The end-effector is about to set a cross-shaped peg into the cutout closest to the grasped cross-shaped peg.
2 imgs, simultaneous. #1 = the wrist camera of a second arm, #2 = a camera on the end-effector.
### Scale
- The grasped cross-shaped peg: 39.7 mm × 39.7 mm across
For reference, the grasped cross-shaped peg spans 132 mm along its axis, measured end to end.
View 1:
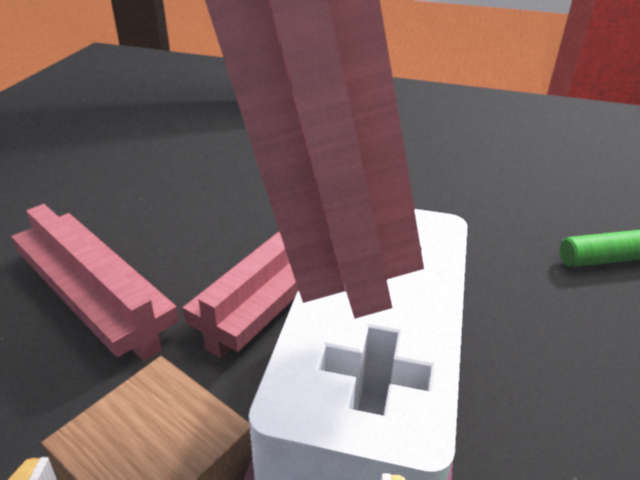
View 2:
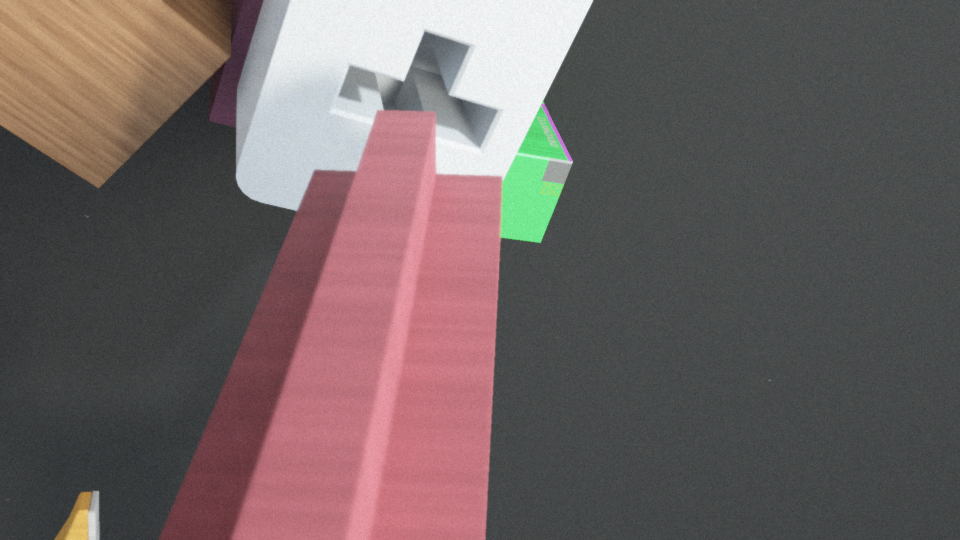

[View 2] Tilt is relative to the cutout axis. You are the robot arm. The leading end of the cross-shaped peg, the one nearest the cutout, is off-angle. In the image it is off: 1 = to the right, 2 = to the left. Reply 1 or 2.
1

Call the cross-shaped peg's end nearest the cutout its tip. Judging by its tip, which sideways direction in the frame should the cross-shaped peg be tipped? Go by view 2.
Left

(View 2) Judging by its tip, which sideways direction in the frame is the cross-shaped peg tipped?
Right

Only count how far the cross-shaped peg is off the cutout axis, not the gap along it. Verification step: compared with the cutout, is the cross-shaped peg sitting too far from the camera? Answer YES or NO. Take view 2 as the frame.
NO

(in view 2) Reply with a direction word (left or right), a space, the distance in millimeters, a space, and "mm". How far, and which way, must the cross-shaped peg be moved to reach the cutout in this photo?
right 7 mm

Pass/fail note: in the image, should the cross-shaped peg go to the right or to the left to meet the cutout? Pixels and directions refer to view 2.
To the right

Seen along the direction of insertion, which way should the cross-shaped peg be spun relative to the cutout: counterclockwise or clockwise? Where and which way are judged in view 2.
It should be spun clockwise.

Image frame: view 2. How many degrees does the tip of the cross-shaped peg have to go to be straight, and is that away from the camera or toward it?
9°, toward the camera
